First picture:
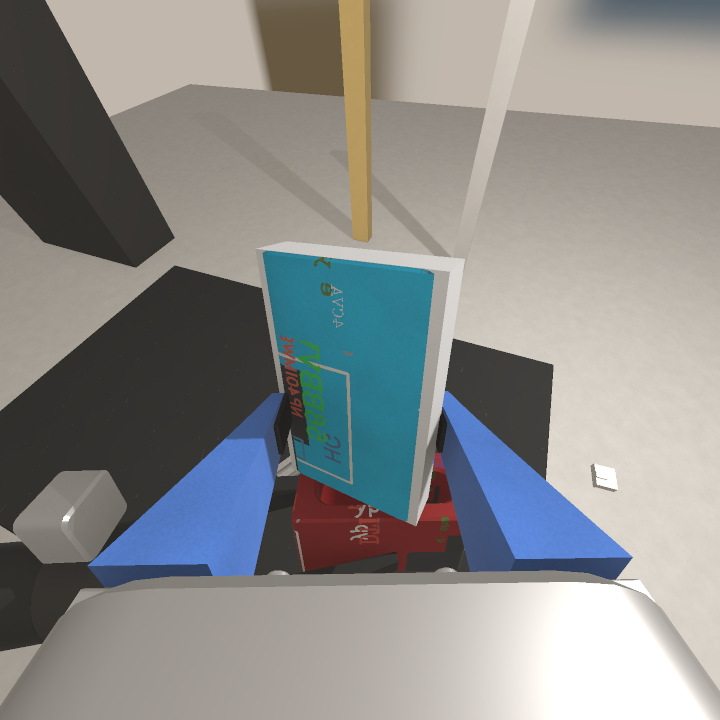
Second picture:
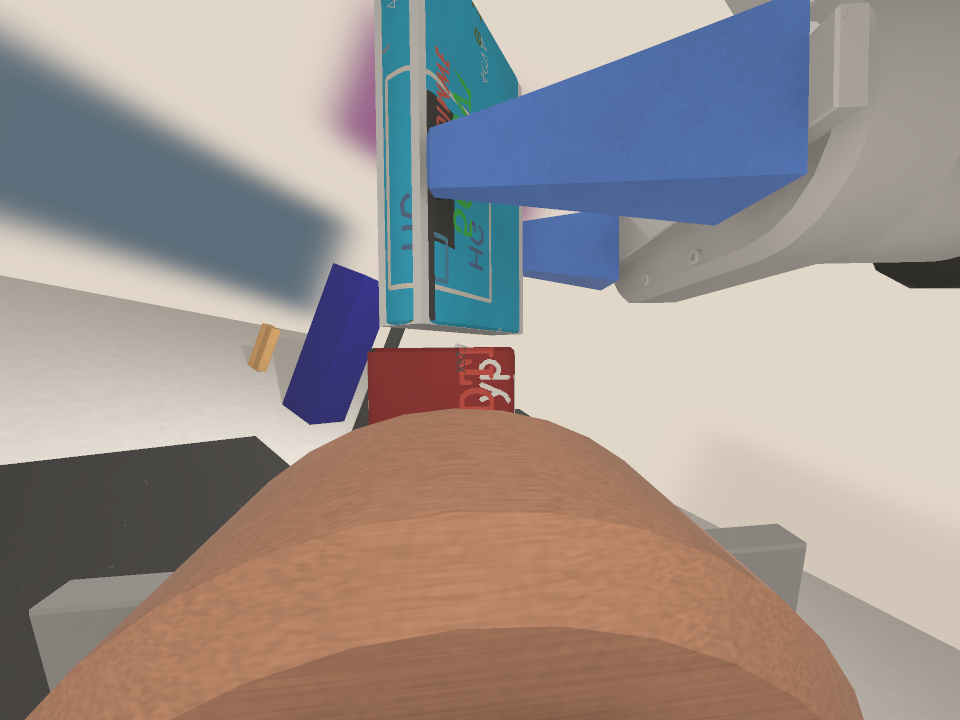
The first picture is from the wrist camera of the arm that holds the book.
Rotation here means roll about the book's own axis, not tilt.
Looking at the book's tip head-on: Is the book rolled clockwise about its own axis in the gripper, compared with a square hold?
No
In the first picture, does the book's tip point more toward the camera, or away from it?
Away
